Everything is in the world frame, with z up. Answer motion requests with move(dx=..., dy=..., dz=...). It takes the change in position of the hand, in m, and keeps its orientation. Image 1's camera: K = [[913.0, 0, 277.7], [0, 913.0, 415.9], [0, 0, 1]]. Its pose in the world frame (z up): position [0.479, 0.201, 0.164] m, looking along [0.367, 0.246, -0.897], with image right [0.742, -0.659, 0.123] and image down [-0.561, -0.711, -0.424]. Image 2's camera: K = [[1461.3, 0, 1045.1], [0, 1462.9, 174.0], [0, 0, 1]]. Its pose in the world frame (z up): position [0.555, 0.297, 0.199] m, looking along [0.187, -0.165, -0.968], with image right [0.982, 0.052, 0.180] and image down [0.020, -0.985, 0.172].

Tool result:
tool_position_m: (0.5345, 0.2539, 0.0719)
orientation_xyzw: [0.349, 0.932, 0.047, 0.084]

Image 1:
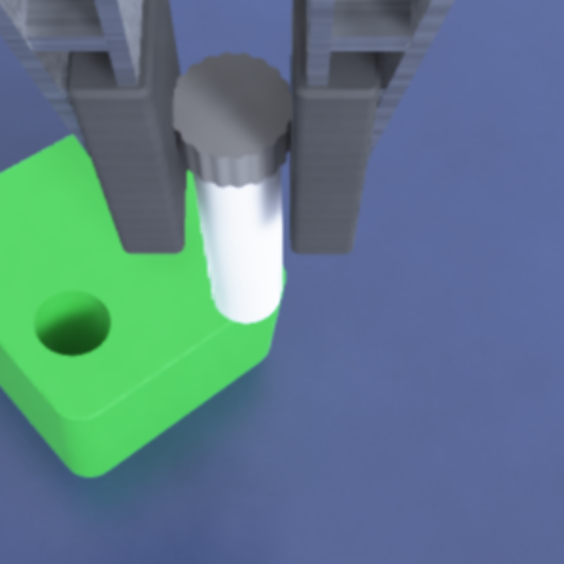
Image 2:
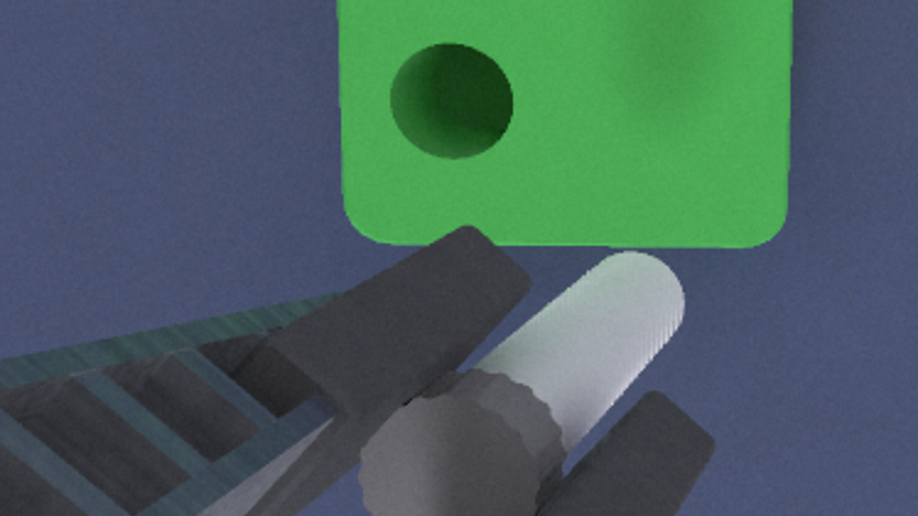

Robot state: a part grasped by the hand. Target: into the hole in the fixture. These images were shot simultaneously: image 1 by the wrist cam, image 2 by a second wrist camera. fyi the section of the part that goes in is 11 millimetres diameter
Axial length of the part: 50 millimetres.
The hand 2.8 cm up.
move(dx=0.0000, dy=0.0000, dz=0.0280)
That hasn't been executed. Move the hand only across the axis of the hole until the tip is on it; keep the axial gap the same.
move(dx=-0.0214, dy=0.0193, dz=0.0000)
